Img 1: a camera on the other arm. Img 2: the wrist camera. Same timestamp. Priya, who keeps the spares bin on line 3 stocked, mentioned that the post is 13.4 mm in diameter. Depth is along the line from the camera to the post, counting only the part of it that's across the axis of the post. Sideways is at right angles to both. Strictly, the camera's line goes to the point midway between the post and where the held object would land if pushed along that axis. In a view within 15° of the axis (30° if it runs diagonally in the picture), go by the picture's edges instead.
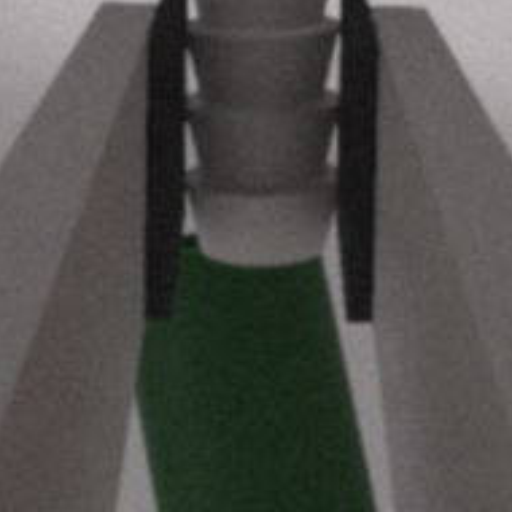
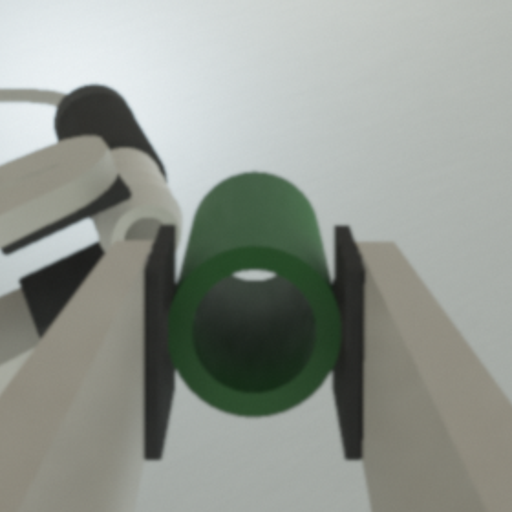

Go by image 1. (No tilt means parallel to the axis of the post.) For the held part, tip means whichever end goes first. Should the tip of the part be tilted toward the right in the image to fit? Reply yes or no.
yes

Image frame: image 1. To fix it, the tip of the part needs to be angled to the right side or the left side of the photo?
It needs to be angled to the right side.

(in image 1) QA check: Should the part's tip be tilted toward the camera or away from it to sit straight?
The tip should be tilted 12° toward the camera.

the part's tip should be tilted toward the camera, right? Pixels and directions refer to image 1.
yes

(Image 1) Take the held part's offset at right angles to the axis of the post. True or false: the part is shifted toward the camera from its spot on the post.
False

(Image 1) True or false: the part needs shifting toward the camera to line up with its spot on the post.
True

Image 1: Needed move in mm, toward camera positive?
15.1 mm

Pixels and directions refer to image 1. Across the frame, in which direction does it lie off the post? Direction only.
left
